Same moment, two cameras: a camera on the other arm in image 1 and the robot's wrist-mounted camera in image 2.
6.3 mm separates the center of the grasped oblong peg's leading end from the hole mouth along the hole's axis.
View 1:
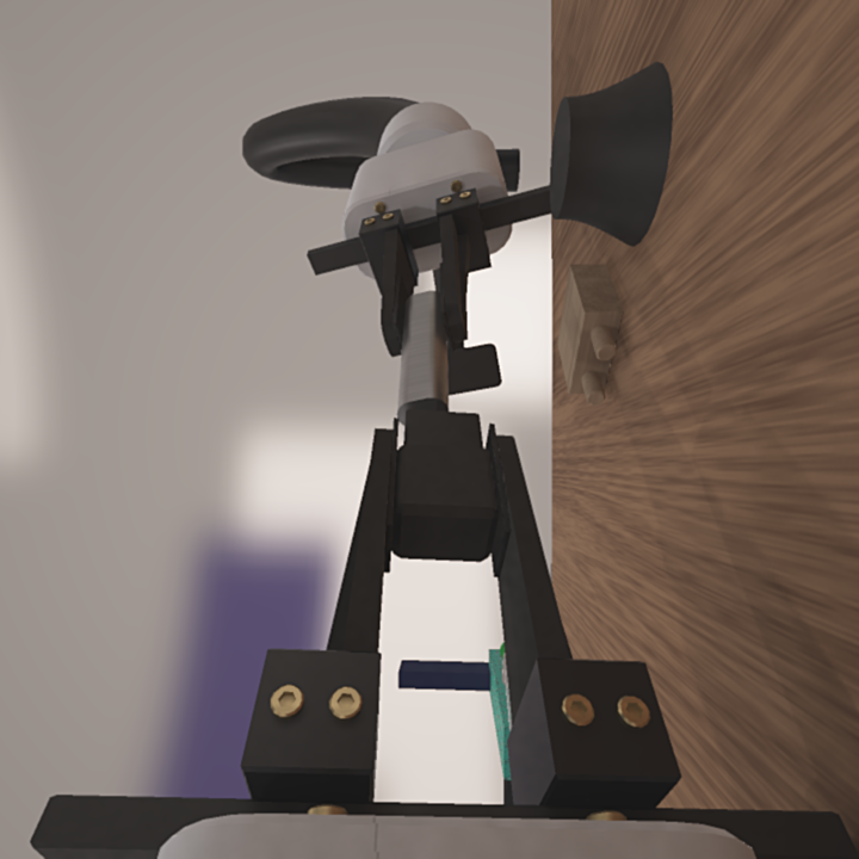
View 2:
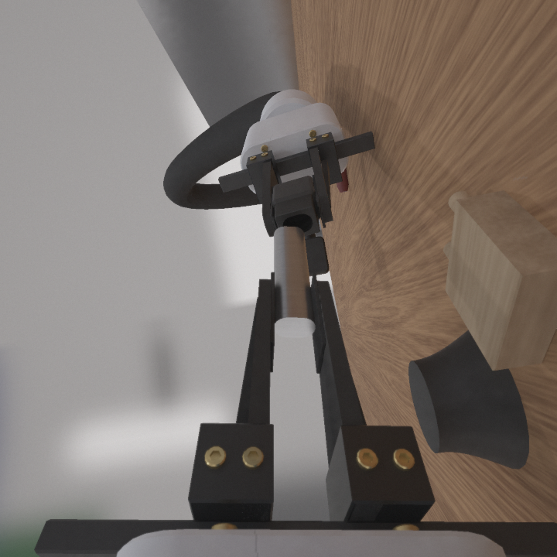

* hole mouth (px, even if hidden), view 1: [440, 432]
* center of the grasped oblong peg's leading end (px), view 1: [423, 413]
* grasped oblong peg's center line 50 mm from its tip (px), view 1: [425, 320]
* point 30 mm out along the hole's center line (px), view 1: [438, 371]
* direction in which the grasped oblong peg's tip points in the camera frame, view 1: [-0.01, 0.66, -0.75]
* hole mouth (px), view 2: [297, 224]
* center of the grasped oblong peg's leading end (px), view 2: [289, 235]
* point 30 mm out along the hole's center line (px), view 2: [299, 258]
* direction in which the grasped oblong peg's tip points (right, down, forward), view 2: [-0.01, -0.62, 0.78]
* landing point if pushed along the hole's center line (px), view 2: [288, 229]
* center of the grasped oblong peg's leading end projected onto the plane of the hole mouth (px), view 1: [422, 427]
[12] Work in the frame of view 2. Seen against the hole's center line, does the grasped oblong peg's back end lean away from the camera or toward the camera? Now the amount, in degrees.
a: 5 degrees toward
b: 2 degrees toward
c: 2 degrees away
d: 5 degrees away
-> c
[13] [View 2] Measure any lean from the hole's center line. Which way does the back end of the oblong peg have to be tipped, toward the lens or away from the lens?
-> Toward the lens
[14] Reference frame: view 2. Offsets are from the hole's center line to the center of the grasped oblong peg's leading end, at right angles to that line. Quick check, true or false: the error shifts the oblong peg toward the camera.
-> False
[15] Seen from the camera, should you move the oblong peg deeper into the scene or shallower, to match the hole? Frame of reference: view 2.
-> Shallower
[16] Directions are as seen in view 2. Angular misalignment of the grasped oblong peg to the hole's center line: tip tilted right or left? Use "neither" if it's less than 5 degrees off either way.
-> neither
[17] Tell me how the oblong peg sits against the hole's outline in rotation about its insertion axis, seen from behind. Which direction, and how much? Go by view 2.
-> Clockwise, 20 degrees
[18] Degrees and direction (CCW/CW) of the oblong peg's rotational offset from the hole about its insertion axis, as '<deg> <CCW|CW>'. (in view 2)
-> 20 CW
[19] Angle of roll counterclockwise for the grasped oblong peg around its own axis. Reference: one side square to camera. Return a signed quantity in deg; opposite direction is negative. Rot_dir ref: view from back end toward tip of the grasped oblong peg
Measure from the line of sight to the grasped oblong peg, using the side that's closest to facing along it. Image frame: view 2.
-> -7
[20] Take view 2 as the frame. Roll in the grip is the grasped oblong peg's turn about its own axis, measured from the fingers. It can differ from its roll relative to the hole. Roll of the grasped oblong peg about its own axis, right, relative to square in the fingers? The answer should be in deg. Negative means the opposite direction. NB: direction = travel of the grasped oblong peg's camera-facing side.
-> 0
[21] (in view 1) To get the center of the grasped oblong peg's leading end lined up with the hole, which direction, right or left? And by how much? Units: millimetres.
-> right, 4.7 mm
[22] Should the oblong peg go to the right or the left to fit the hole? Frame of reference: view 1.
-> It should go to the right.
